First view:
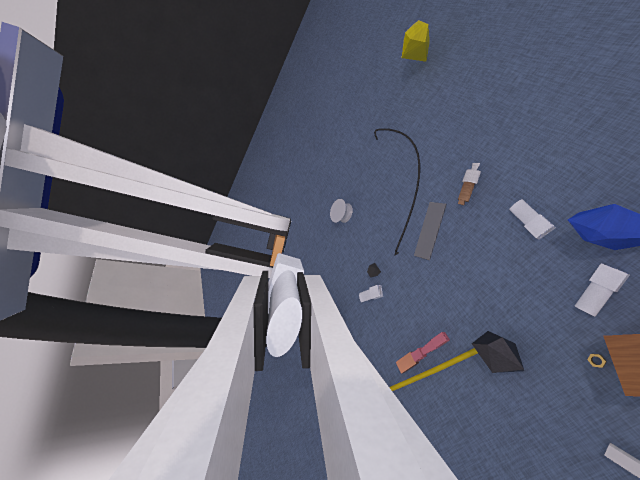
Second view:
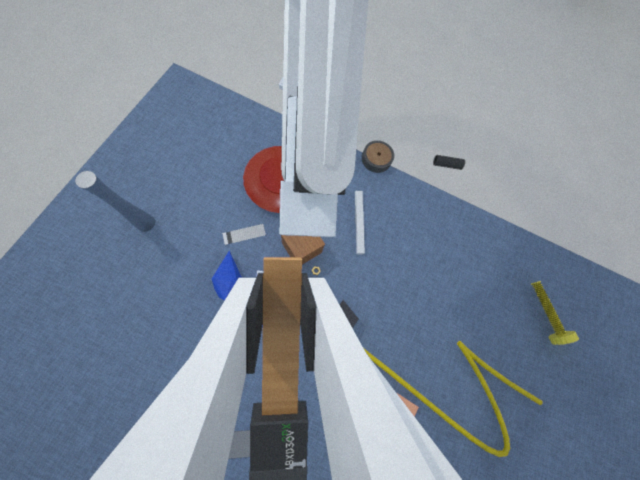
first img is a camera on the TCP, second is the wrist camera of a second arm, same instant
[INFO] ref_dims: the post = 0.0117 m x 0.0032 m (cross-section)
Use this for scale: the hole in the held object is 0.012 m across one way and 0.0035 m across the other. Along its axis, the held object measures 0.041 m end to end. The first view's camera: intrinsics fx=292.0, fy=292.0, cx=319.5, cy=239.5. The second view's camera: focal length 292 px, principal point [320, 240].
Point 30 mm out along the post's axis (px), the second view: [284, 159]

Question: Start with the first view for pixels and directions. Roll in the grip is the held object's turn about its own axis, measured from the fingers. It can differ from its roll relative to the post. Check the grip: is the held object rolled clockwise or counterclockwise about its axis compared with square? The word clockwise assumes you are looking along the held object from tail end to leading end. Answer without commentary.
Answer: Clockwise
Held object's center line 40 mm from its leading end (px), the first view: [284, 325]
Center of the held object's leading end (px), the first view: [282, 278]
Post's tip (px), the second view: [282, 258]
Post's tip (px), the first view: [277, 252]

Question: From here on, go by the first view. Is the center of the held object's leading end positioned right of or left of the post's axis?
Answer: Right
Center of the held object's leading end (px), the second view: [307, 234]

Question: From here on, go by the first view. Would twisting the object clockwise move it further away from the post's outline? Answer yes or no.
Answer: Yes

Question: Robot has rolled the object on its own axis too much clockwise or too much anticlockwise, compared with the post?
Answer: clockwise
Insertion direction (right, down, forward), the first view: [-0.13, -0.14, 0.98]

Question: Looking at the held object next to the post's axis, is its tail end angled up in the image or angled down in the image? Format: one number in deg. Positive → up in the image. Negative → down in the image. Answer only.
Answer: -0.6
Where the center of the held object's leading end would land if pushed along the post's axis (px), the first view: [282, 273]
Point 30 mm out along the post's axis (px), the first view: [275, 271]

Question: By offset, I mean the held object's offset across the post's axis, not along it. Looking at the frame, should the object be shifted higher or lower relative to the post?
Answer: Higher

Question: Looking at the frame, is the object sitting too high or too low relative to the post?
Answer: Too low
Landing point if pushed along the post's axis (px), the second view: [306, 256]
